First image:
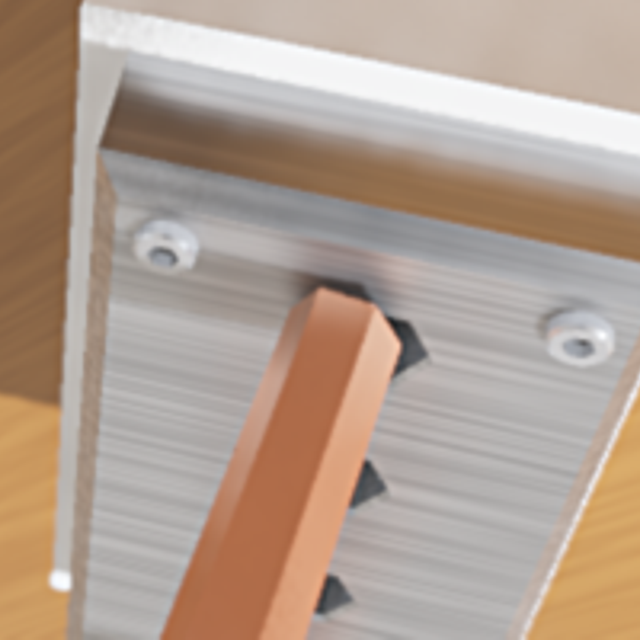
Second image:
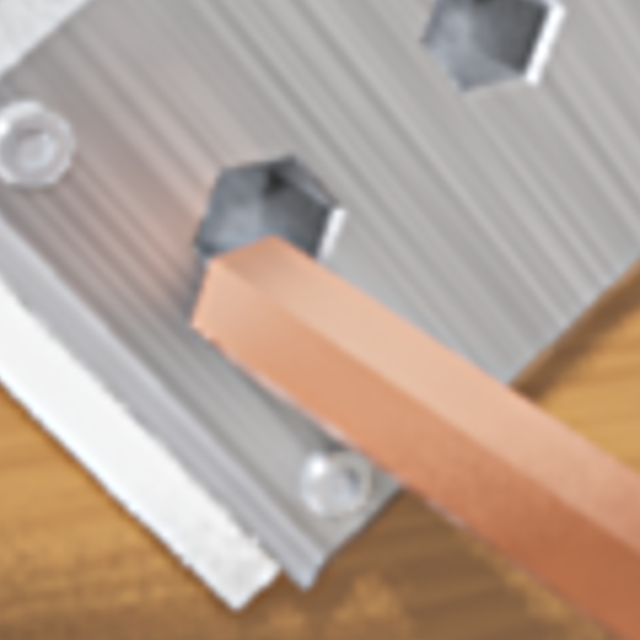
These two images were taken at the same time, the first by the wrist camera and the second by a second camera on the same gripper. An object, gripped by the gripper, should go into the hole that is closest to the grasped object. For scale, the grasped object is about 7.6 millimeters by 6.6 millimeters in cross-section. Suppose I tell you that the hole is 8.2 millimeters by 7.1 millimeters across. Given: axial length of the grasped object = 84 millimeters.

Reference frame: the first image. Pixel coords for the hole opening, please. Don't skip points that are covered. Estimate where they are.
(367, 348)

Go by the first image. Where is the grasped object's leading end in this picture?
(346, 321)

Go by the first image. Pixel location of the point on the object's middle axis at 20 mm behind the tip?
(244, 602)

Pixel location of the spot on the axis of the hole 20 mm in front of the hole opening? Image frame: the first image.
(328, 637)

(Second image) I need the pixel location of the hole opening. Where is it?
(269, 228)

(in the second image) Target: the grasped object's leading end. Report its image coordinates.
(249, 296)

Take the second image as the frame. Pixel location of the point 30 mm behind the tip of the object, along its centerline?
(576, 522)

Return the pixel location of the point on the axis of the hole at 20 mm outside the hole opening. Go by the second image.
(432, 337)

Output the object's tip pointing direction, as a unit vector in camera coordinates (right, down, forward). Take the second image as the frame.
[-0.69, -0.42, 0.59]

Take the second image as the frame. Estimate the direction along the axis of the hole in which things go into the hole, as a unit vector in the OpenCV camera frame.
[-0.60, -0.35, 0.72]

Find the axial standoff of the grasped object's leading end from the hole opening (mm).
0.7 mm

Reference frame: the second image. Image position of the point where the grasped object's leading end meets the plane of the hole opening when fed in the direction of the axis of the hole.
(243, 292)

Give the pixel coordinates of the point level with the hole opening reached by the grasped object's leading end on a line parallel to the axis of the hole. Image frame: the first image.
(348, 312)

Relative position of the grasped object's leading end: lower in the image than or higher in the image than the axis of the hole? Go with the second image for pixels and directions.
Lower

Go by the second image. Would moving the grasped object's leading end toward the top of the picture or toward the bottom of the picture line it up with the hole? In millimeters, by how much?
Up, 3.3 mm

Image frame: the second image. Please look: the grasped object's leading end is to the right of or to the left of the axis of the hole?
Left

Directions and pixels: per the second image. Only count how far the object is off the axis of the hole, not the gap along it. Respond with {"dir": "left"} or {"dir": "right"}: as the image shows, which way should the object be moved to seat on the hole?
{"dir": "right"}

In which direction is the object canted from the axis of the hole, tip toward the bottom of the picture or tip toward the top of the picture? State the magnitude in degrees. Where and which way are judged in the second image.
Up, 7°

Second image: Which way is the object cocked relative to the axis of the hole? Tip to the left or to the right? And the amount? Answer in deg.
Left, 7°
